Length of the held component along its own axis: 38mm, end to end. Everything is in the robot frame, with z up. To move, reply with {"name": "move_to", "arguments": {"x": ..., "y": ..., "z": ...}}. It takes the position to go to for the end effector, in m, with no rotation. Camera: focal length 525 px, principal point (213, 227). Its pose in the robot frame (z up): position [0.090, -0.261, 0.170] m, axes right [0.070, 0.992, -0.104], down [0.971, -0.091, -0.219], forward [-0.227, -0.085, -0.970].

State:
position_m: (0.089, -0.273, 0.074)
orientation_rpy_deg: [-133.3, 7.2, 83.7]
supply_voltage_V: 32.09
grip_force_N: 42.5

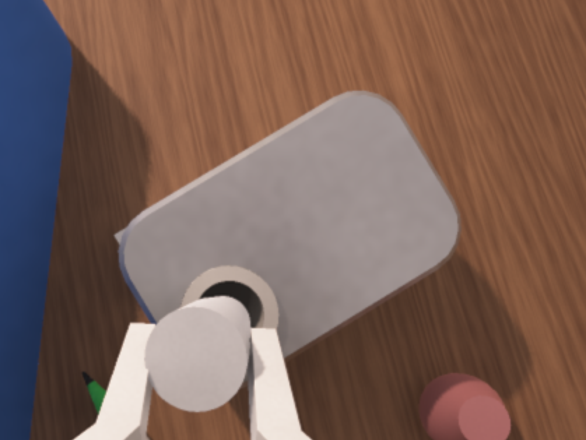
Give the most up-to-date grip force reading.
42.5 N
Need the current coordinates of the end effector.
(0.089, -0.273, 0.074)
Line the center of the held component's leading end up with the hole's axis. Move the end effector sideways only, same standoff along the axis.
{"name": "move_to", "arguments": {"x": 0.088, "y": -0.271, "z": 0.074}}
